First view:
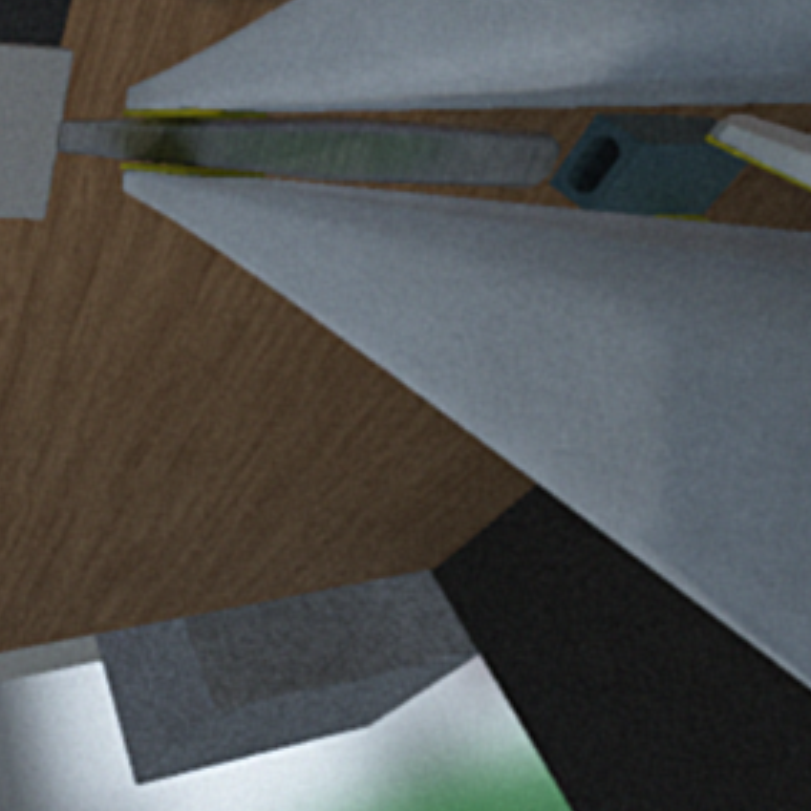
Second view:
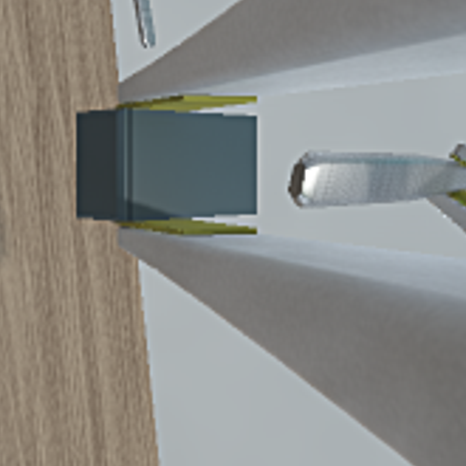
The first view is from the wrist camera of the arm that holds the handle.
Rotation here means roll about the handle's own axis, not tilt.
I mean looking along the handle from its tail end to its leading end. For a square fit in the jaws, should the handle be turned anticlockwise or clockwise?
anticlockwise

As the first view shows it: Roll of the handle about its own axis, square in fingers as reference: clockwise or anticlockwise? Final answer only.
clockwise

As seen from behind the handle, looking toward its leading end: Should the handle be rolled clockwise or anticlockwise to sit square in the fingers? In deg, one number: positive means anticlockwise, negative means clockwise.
20

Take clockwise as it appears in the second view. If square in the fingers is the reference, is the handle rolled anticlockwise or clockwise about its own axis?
anticlockwise
